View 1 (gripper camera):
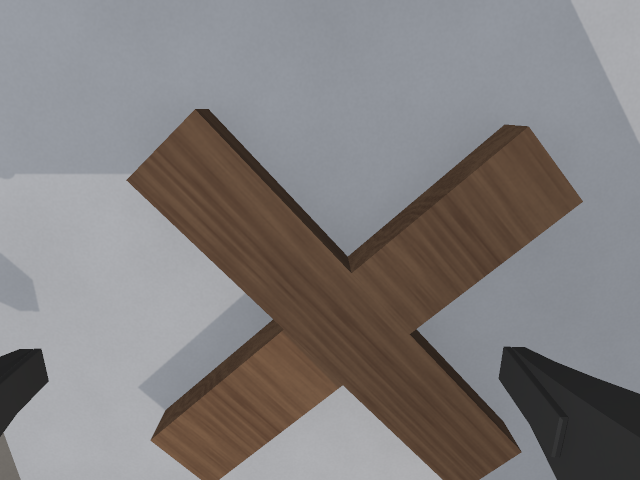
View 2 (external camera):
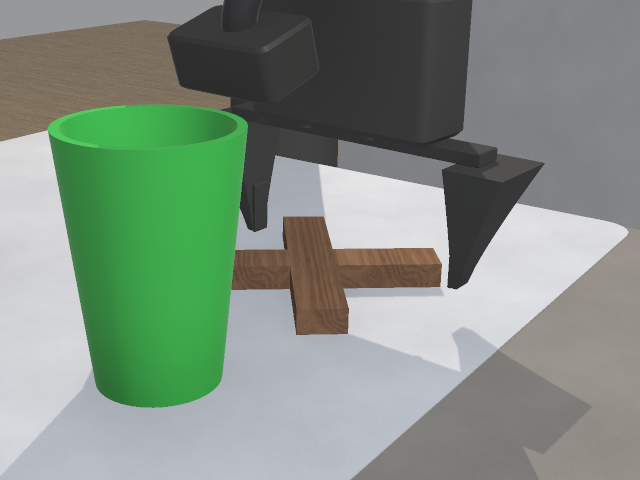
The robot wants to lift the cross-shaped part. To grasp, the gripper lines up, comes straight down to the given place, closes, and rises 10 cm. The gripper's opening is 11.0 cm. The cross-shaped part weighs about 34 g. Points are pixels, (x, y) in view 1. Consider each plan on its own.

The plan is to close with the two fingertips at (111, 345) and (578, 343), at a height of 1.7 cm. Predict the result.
The fingers miss it, and close on air.

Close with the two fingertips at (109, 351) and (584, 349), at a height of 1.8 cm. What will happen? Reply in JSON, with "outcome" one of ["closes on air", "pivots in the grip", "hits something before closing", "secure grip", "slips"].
{"outcome": "closes on air"}

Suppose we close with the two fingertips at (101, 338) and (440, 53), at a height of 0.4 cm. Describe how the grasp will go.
It's held firmly, and lifts cleanly.

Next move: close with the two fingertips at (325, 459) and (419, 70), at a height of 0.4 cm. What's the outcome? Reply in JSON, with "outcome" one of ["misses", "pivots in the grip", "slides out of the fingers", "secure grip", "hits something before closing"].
{"outcome": "hits something before closing"}
